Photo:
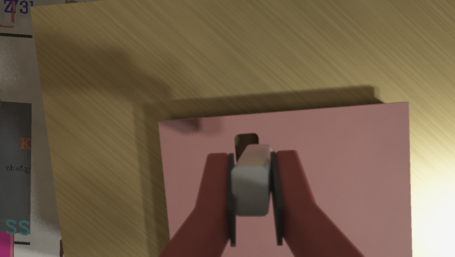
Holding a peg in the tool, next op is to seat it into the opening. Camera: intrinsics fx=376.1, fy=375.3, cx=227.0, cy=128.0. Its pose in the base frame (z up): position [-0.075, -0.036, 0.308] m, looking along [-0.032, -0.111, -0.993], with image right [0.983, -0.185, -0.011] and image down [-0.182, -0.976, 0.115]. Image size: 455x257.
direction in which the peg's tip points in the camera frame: [0.14, -0.10, 0.98]
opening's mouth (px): (247, 149)
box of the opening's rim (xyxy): [233, 132, 260, 167]
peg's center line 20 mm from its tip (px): (255, 173)

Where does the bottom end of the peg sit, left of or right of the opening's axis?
right
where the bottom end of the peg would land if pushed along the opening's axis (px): (254, 149)

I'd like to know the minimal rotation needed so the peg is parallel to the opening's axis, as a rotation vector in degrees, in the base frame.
[2, 7, 0]

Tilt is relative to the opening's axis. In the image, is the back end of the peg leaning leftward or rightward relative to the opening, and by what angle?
Leftward, 8°

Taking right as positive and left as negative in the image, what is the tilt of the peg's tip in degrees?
8°
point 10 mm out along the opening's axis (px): (248, 153)
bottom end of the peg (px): (259, 162)

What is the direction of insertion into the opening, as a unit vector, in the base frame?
[0.00, 0.00, -1.00]

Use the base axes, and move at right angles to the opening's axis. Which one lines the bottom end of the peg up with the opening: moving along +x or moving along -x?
-x
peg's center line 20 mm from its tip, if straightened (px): (263, 174)
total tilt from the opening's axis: 8°
